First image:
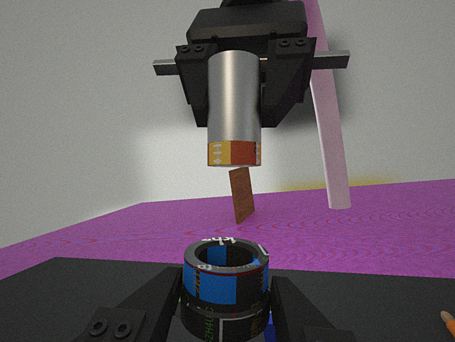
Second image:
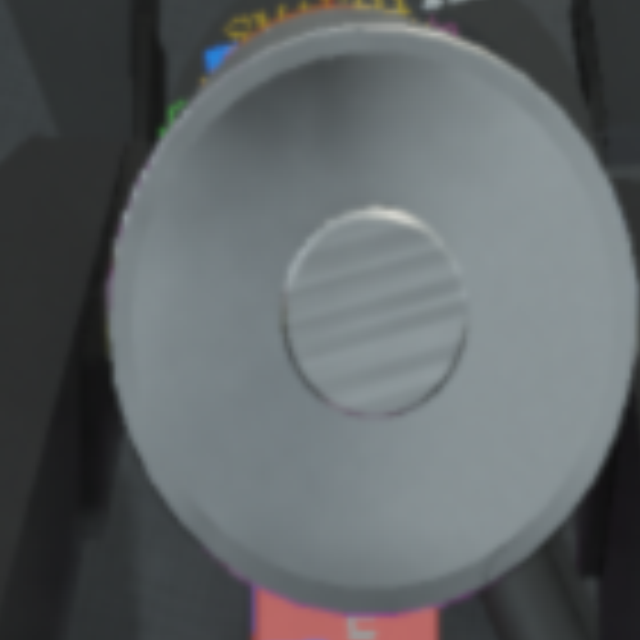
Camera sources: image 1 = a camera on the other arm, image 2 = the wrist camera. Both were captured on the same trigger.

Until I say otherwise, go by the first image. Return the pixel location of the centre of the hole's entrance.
[226, 251]

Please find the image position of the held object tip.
[234, 166]

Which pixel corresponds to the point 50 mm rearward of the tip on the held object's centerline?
[234, 63]

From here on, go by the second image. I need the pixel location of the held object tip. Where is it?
[345, 191]

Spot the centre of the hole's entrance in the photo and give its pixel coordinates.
[378, 174]

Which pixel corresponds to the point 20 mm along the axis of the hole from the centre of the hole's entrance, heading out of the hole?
[378, 176]

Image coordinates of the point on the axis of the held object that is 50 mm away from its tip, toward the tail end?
[374, 308]

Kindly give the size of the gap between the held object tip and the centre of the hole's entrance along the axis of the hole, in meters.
0.0422 m

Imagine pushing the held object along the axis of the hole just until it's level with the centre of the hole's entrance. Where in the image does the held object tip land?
[351, 184]

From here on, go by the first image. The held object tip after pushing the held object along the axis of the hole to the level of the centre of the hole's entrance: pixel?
[231, 251]

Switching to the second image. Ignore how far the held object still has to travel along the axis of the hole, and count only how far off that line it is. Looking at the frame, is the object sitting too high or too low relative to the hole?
Too low

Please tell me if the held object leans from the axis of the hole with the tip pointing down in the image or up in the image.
Up

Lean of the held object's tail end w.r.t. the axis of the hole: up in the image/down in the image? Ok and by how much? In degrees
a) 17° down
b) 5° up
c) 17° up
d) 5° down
d

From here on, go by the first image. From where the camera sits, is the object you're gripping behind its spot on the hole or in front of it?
Behind

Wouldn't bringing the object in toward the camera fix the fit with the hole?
Yes

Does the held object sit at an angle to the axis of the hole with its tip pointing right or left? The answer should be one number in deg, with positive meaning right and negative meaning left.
2
